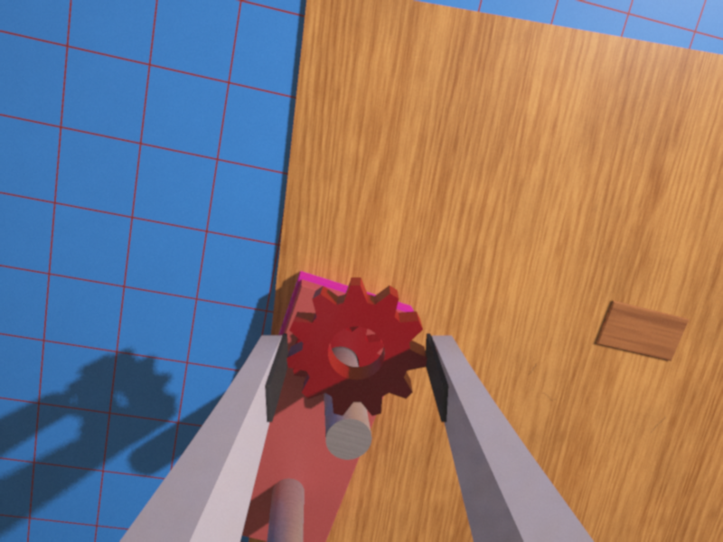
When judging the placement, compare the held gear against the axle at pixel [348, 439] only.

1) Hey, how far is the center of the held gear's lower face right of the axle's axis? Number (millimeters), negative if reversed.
6.1
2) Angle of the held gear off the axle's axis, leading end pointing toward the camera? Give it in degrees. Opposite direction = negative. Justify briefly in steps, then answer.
If it were straight, the held gear would be seen about 24° from end-on
It's seen about 22° from end-on
Its tail end leans 24 - 22 = 2° toward the camera, so its leading end points away from the camera
Final answer: -2
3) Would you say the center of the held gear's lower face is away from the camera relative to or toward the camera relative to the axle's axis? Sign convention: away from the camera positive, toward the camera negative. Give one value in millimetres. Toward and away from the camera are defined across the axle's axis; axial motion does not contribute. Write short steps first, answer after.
Leading end at [357, 341], axle at [348, 439]
Gap along the axis ≈ 3.0 mm
Pushed straight on, it lands at [356, 337]
Its miss has a component of 99.5 px toward the camera
Scale that way ≈ 3.4 px/mm
Offset = 99.5 / 3.4 = 29.3 mm
Final answer: -29.3
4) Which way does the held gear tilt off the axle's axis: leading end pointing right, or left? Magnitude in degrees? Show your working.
Leading end at [357, 341]
10 mm back along its center line: [355, 358]
If it were straight, that would be at [360, 358]
The difference has a component of 4.6 px left
At about 4.25 px/mm, that's 4.6 / 4.25 = 1.1 mm
Its tail end leans asin(1.1 / 10) = 6° that way, so its leading end points right
Final answer: Right, 6°
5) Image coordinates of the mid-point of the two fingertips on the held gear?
[356, 348]
